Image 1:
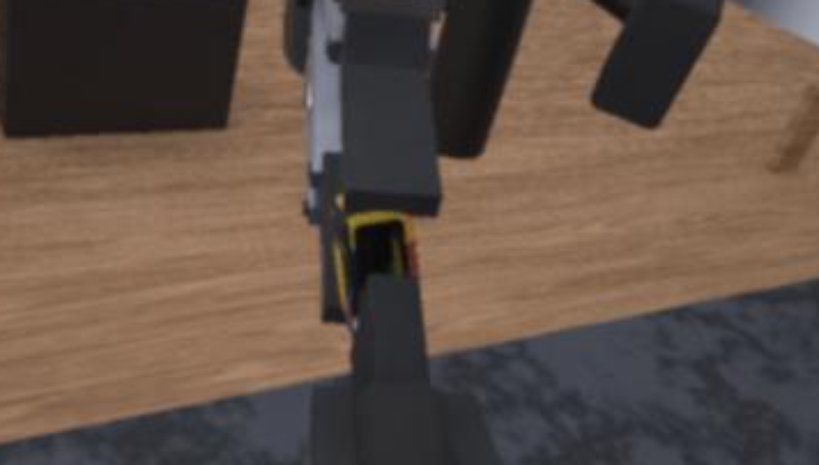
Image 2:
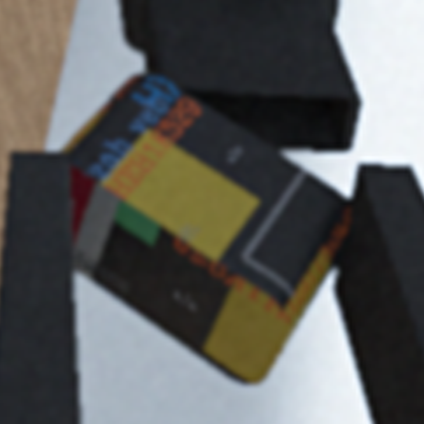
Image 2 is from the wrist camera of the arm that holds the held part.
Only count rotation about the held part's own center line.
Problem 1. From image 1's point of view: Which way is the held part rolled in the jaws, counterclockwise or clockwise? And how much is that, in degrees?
10 deg counterclockwise

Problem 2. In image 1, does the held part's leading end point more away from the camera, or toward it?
Toward

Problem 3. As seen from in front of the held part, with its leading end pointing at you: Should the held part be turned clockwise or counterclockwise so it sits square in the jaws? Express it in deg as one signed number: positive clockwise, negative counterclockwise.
+10

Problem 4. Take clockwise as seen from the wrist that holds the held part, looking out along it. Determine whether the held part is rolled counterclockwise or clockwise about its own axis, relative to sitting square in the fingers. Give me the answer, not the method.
Clockwise

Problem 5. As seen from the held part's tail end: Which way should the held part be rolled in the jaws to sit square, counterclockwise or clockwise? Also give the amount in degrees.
10 deg counterclockwise
